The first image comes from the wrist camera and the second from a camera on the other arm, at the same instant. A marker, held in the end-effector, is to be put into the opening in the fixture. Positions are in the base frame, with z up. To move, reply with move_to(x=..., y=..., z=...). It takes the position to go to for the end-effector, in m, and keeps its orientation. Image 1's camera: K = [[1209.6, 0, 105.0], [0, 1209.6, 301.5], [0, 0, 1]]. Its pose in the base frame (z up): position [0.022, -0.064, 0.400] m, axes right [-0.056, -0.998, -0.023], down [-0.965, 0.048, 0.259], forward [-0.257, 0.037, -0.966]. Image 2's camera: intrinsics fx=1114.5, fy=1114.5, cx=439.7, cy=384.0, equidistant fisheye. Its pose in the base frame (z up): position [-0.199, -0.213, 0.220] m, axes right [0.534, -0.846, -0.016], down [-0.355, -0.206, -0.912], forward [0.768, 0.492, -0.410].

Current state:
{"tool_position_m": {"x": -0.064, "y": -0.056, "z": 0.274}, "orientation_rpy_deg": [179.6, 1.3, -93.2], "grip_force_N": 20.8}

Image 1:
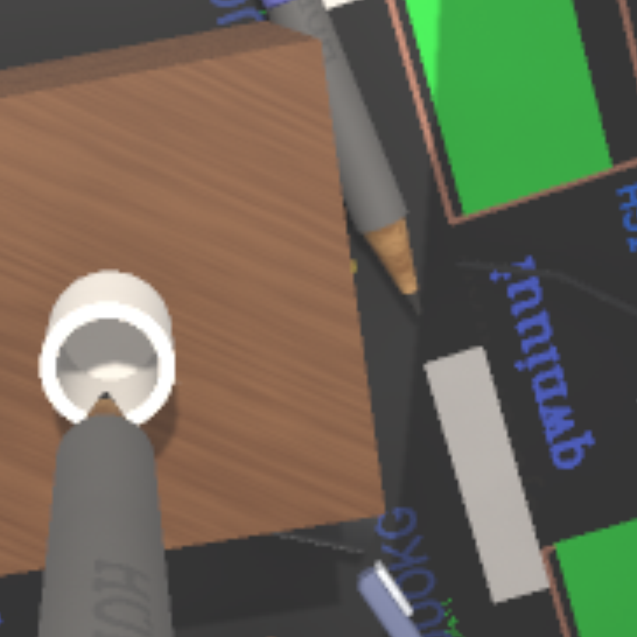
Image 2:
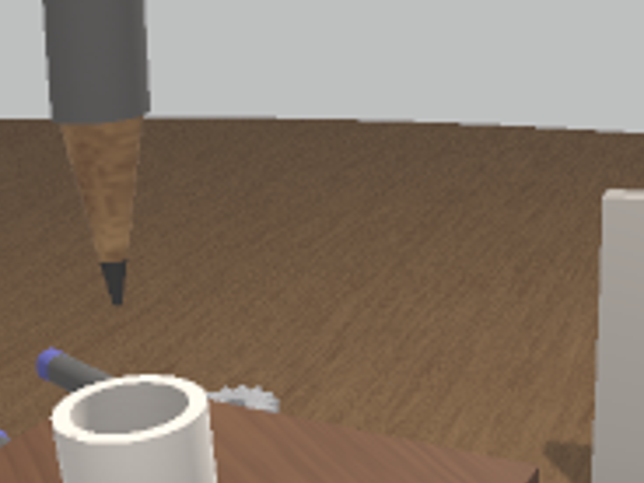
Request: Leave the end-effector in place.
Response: move_to(x=-0.064, y=-0.056, z=0.274)
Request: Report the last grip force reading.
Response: 20.8 N
